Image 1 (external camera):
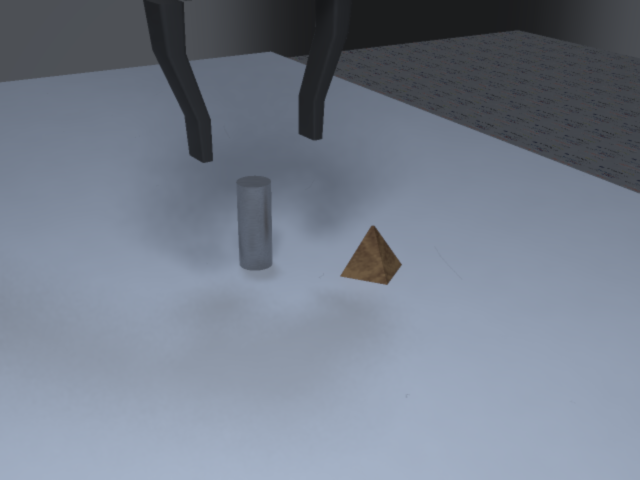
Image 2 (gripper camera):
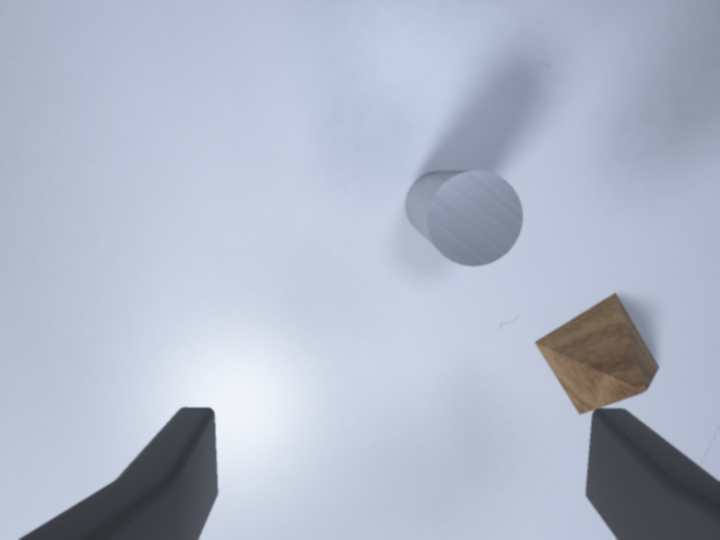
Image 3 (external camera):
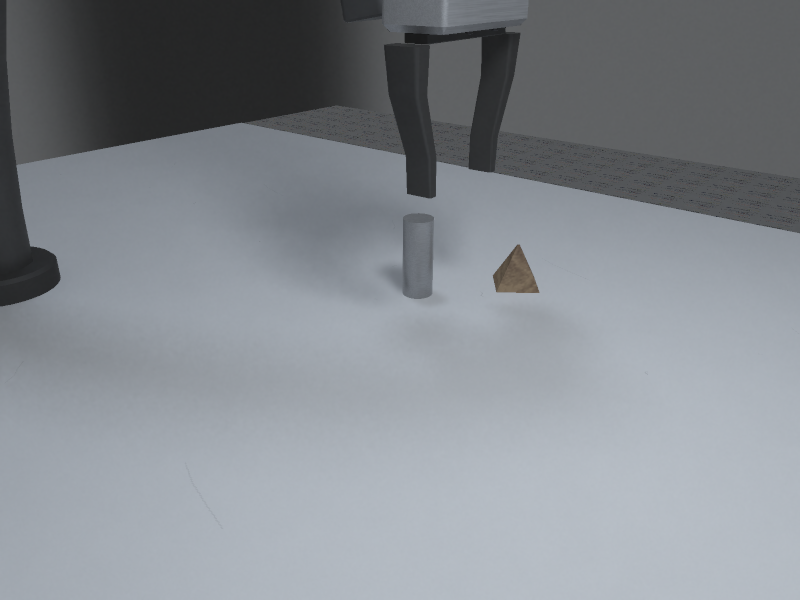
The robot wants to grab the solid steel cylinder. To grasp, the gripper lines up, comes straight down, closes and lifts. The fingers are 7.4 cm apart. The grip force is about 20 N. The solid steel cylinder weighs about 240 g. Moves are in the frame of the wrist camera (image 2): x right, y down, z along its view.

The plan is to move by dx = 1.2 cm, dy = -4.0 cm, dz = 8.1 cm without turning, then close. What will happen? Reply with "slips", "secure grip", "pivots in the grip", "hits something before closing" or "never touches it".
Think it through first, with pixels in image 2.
Open fingertips: [311, 259] and [526, 260]
Their height above the table: 1.9 cm
Way in: clear.
The fingers overlap it by 4.6 cm from their tips.
They meet a corner or a slope.
That's too steep for friction to hold.
Answer: slips

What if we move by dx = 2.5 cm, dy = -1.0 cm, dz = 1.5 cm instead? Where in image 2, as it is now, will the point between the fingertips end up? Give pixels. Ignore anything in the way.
[506, 387]

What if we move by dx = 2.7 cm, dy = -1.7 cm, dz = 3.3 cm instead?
[499, 347]

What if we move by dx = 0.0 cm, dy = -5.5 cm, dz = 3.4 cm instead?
[393, 199]

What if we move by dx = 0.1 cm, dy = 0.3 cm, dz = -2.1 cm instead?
[421, 517]

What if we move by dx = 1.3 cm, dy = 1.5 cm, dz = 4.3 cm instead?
[437, 457]

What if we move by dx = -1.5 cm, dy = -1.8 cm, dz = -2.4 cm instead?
[321, 390]
